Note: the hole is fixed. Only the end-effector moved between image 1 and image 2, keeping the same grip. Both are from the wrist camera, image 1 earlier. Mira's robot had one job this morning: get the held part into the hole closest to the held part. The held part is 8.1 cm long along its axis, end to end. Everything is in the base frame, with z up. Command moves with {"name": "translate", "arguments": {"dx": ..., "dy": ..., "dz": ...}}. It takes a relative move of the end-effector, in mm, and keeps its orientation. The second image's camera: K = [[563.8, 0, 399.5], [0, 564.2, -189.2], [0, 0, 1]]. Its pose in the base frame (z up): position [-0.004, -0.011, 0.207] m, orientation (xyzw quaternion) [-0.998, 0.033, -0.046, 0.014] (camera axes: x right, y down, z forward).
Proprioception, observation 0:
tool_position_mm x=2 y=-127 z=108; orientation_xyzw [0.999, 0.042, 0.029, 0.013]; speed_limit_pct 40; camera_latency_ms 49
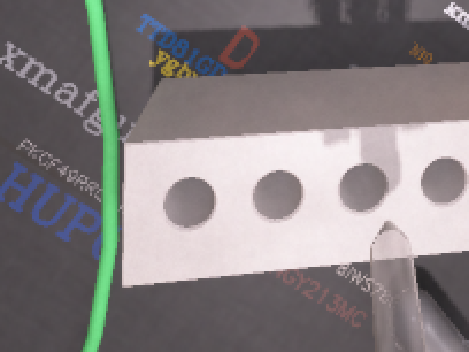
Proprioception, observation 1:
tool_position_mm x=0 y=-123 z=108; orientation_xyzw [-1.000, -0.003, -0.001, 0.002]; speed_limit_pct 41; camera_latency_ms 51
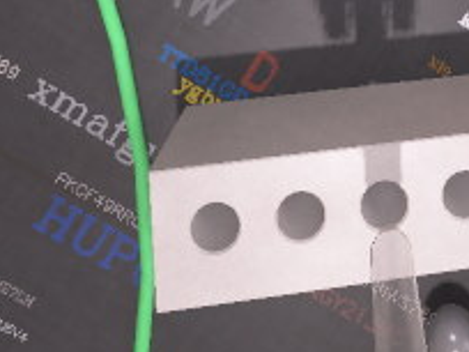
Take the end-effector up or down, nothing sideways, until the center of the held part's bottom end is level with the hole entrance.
{"name": "translate", "arguments": {"dx": 0, "dy": 0, "dz": -9}}
